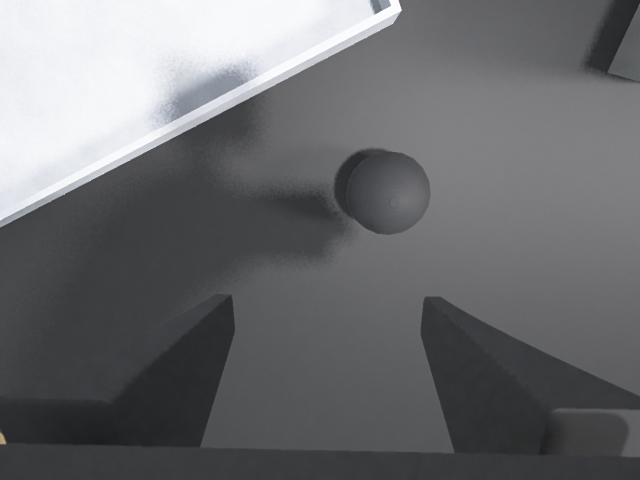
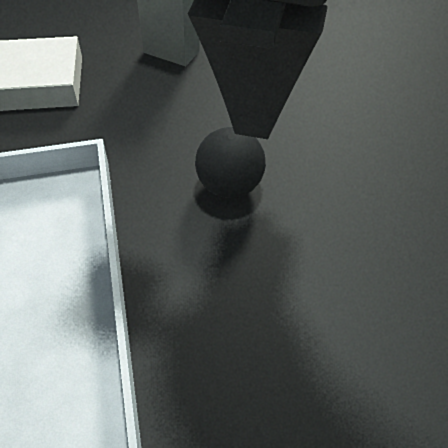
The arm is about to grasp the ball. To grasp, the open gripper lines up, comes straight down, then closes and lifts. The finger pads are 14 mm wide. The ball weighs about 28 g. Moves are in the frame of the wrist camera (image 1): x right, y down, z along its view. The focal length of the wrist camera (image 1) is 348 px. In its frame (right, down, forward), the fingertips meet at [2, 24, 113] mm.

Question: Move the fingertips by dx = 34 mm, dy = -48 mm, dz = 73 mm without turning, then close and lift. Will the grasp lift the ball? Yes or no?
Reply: Yes
